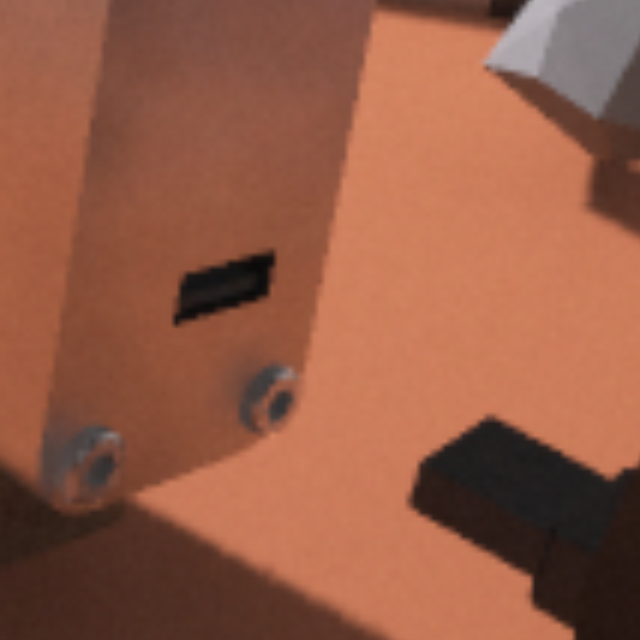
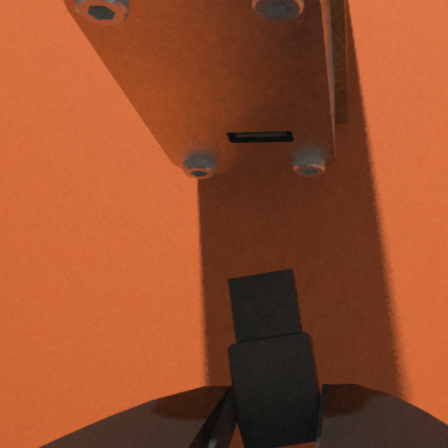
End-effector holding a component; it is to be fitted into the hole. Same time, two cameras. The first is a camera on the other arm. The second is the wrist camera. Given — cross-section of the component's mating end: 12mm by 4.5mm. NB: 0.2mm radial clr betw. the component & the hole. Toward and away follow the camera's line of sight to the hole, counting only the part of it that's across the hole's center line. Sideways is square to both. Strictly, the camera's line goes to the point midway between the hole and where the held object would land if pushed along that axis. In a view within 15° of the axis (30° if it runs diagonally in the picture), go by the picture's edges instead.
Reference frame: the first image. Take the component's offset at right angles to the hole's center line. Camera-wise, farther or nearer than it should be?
Farther
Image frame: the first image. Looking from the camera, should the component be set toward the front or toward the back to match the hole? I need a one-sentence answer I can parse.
It should be set toward the front.
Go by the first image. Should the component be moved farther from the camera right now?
No
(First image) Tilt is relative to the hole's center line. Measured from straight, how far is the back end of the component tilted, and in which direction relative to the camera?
10°, away from the camera
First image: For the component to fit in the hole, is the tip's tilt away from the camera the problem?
No
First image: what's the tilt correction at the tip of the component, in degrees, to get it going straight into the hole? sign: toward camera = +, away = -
-10°
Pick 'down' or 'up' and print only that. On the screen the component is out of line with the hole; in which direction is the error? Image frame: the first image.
down
